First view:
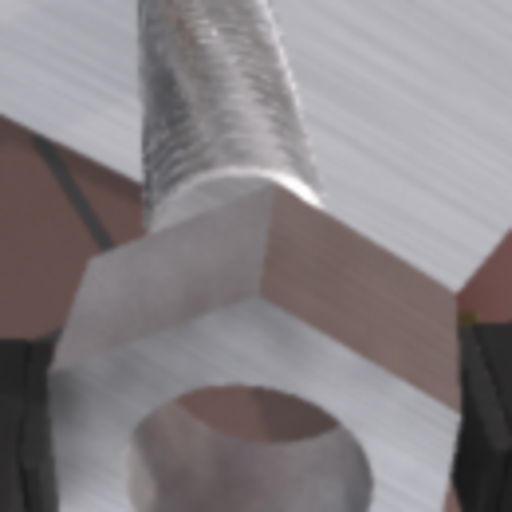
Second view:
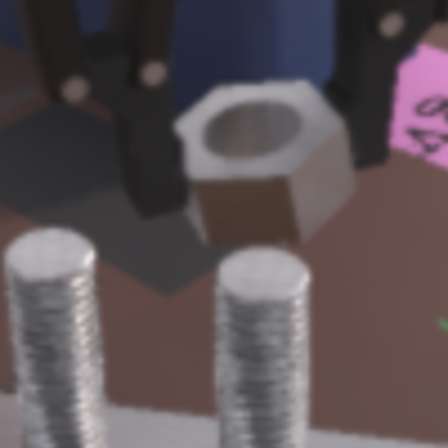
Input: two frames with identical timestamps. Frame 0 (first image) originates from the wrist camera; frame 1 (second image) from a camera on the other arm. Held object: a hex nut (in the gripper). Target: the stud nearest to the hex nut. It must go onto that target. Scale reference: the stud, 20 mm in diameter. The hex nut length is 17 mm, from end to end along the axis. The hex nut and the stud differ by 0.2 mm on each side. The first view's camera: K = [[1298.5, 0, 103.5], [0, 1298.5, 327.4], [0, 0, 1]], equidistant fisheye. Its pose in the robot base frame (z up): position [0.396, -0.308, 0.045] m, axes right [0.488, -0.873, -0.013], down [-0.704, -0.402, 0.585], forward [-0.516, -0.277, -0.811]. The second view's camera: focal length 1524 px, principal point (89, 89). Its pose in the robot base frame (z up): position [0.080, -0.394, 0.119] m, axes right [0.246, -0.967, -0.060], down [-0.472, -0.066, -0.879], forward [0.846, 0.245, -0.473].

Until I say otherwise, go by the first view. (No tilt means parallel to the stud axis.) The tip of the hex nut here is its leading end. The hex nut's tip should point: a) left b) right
a
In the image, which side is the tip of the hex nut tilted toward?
Right
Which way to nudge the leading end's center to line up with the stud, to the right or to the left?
left
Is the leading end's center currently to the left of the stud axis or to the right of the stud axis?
right
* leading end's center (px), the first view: (266, 357)
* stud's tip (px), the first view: (239, 251)
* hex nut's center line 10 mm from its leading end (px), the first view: (255, 428)
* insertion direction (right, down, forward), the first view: [0.01, -0.59, 0.81]
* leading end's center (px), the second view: (266, 197)
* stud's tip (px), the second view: (261, 273)
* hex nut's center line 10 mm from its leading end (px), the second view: (257, 157)
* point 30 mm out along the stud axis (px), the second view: (260, 149)
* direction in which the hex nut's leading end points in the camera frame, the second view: [0.23, 0.83, 0.51]
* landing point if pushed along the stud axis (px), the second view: (266, 271)
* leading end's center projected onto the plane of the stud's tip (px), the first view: (250, 249)
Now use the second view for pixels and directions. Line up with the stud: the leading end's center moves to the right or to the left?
left
